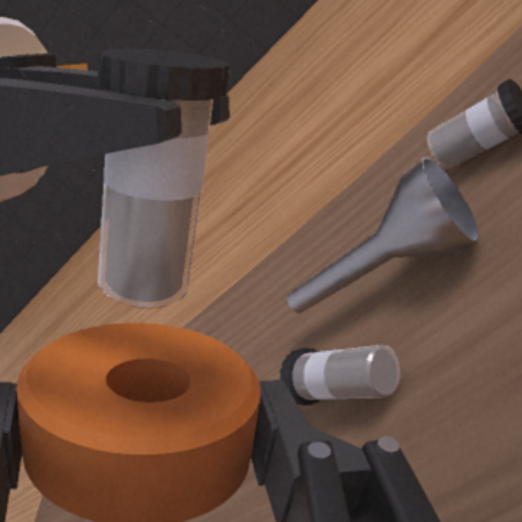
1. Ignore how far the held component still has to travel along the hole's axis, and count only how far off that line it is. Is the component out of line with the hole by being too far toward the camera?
Yes

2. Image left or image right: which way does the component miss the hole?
Image left

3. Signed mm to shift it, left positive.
-2 mm

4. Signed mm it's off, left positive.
2 mm

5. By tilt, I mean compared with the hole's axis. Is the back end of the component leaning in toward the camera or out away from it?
toward

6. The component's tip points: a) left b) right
a

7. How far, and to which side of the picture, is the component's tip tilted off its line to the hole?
4° to the left
